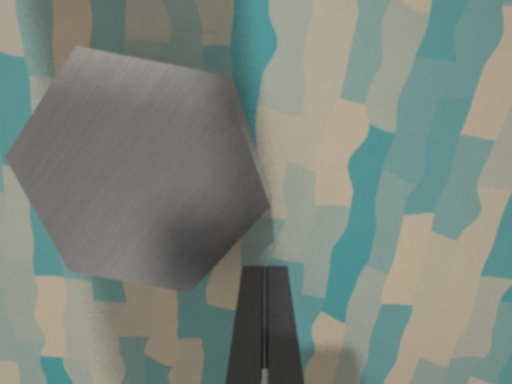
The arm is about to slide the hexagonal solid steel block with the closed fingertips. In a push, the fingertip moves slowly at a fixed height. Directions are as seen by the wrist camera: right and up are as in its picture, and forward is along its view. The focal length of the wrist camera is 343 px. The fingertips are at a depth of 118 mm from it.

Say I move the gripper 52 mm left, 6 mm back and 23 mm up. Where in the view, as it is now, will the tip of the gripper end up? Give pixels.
(106, 222)

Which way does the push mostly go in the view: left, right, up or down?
left

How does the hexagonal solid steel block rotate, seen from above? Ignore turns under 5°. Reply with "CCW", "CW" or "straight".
CW
